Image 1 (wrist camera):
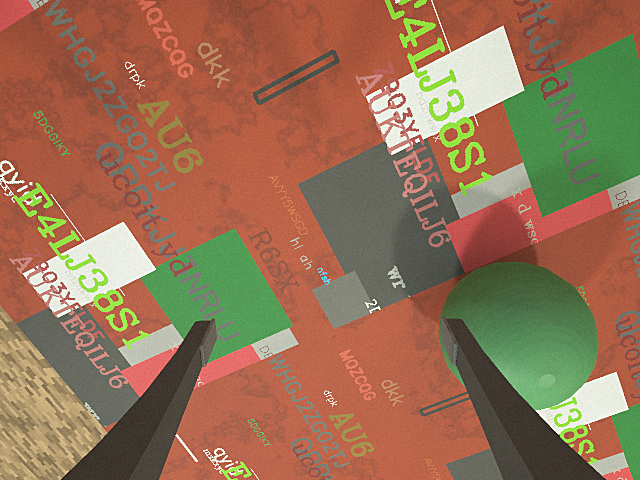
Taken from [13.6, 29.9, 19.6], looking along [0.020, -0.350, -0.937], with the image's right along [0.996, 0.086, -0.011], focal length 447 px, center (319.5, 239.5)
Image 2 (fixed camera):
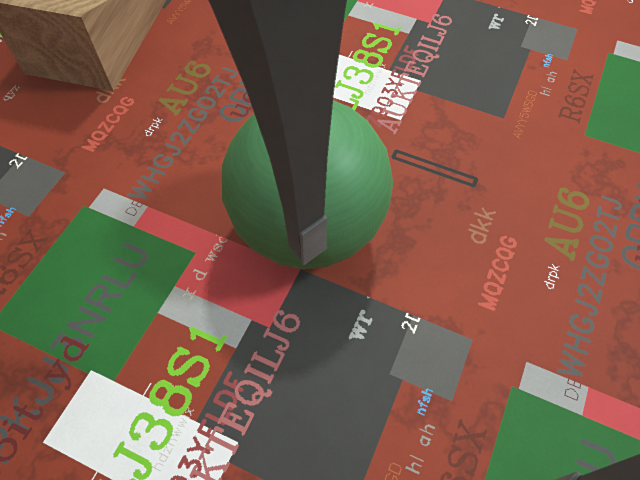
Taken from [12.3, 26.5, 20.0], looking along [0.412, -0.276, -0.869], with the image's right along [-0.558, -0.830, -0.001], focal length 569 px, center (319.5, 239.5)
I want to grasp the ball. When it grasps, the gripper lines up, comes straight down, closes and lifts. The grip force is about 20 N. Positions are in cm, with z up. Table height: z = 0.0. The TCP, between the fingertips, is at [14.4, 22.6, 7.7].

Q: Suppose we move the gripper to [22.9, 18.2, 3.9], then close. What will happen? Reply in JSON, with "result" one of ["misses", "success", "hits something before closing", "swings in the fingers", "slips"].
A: {"result": "slips"}

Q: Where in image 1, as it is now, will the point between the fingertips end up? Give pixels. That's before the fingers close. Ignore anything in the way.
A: [518, 386]
